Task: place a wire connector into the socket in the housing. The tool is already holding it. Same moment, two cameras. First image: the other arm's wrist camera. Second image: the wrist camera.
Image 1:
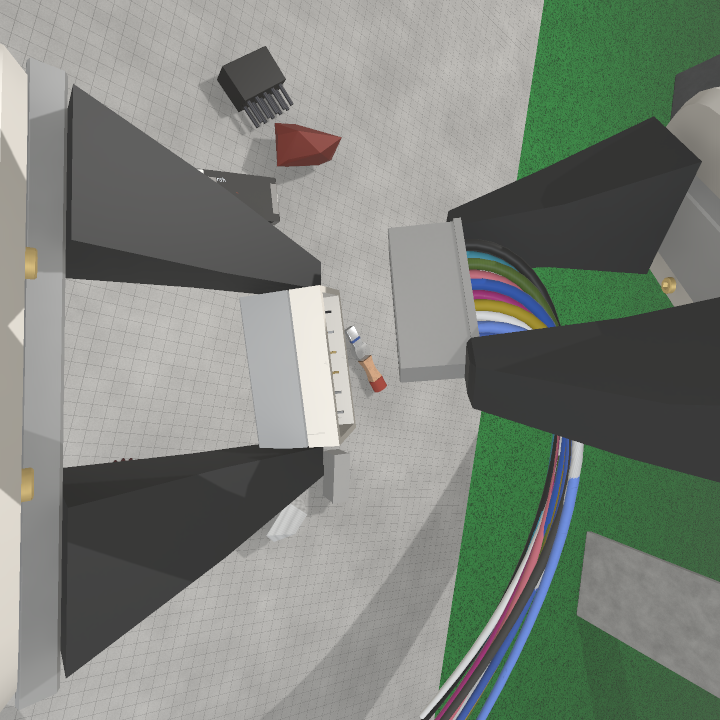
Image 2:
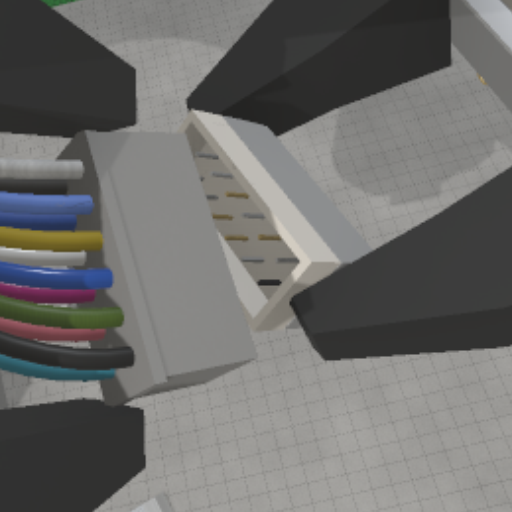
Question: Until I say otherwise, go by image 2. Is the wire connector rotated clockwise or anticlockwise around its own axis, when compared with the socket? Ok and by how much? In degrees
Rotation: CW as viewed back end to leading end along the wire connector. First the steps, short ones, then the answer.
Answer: Across its leading end, its midline runs from (165, 153) to (232, 370)
Matched to the socket, that would run from (147, 179) to (256, 349)
So it's rolled about 21° clockwise
Final answer: Clockwise, 21 degrees
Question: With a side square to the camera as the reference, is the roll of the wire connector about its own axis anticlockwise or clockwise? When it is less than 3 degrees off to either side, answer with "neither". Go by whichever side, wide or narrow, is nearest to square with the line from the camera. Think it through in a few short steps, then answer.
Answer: Across its leading end, its midline runs from (165, 153) to (232, 370)
Square to the camera, that would run from (186, 141) to (208, 375)
So it's rolled about 19° anticlockwise
Final answer: Anticlockwise
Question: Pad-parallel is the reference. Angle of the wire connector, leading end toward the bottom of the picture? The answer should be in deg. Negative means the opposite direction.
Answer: -3
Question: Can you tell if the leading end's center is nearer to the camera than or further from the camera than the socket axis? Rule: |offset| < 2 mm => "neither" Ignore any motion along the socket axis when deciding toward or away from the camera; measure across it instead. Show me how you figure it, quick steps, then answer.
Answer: Image 2: leading end at (197, 257), socket at (220, 215)
Image 1: leading end at (393, 305), socket at (339, 362)
Let g be the gap along the axis, d the offset away from image 2's camera, and s the offset downward in image 2
s ≈ 7.7 mm
In image 2 it looks 3.4 mm out along the axis: 0.69 g + 0.73 d - 0.03 s = 3.4
In image 1 it looks 16.0 mm out along the axis: 0.96 g + 0.21 d + 0.2 s = 16.0
Solving: g = 17.6 mm, d = -11.7 mm
Final answer: Nearer
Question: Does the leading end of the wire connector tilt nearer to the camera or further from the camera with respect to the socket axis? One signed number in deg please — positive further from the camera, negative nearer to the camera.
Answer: -8
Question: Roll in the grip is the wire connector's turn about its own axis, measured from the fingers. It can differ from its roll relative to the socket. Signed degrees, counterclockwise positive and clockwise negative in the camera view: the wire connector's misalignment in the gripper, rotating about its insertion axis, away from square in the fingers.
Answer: 21°
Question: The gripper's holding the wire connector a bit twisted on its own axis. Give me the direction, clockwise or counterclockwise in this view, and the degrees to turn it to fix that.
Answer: Clockwise, 21°
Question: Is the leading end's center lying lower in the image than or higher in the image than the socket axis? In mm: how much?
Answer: Lower, 7.7 mm
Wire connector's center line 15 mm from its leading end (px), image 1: (450, 301)
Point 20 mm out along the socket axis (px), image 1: (408, 355)
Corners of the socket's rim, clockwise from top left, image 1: (322, 292), (338, 295), (354, 423), (340, 437)
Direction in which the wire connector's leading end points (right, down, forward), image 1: [-0.99, 0.08, 0.08]
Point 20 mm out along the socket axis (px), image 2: (142, 209)
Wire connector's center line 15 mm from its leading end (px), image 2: (119, 264)
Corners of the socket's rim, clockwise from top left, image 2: (191, 121), (300, 261), (253, 318), (154, 176)
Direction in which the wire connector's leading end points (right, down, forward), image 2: [0.80, -0.05, 0.60]
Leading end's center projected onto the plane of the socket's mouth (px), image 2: (266, 258)
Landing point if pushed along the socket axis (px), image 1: (331, 314)
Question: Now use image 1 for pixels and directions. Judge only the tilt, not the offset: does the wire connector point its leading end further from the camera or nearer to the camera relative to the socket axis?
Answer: Nearer
